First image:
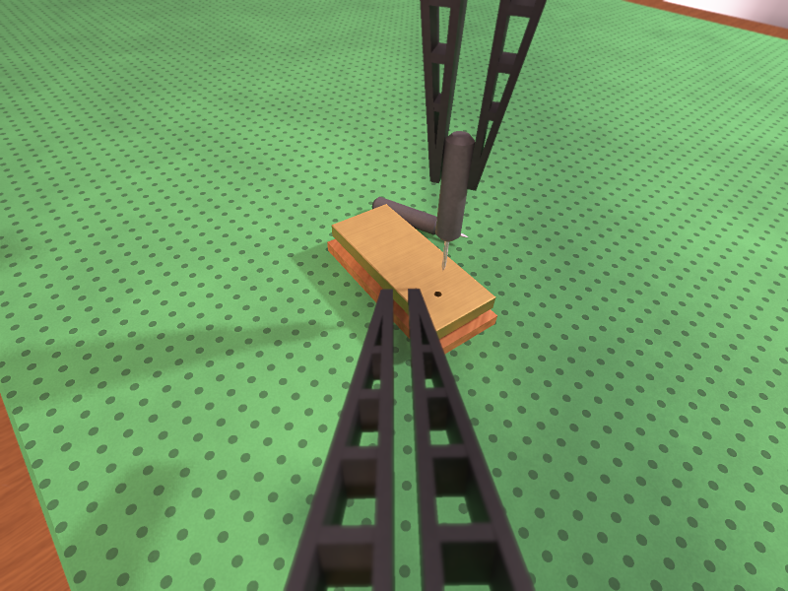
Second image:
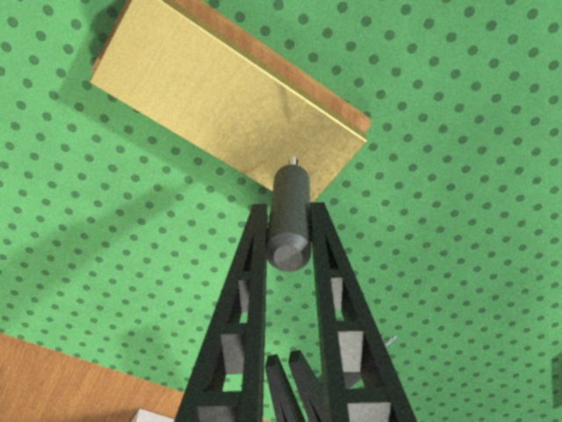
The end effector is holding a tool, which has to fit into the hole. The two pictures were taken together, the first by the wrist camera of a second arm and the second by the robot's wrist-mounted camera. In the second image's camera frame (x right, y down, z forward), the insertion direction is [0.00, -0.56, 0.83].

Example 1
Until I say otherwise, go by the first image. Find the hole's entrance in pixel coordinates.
(437, 294)
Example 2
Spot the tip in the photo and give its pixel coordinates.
(443, 271)
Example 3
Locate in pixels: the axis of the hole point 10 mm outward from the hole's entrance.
(440, 277)
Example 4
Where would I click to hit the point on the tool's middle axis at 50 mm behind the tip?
(457, 159)
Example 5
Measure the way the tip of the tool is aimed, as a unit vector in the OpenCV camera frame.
[-0.03, 0.77, 0.64]
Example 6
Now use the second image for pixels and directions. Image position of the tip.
(293, 155)
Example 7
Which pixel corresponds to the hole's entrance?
(293, 162)
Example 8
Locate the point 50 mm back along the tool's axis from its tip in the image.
(289, 236)
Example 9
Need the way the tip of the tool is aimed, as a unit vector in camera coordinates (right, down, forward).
[0.04, -0.47, 0.88]
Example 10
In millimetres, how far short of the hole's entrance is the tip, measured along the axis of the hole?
7.9 mm
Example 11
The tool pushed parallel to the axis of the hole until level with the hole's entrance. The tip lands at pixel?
(292, 144)
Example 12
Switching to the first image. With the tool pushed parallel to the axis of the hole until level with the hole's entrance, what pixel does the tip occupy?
(441, 284)
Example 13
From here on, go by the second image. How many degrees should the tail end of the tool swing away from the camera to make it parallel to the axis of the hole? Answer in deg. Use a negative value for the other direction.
6
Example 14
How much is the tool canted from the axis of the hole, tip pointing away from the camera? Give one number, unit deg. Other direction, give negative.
6
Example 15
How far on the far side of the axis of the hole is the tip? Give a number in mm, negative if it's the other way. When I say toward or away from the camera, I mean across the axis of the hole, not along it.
-6.5
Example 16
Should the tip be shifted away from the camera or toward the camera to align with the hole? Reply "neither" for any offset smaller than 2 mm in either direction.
Away
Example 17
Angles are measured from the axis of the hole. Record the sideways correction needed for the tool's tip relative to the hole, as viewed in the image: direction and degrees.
Left, 2°
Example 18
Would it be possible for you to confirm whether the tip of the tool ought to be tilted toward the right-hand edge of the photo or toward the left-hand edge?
It ought to be tilted toward the left-hand edge.
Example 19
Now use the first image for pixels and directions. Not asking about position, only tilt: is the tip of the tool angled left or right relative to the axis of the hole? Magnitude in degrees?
Right, 1 degree
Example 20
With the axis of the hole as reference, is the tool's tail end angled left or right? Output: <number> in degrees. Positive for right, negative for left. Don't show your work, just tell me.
-1
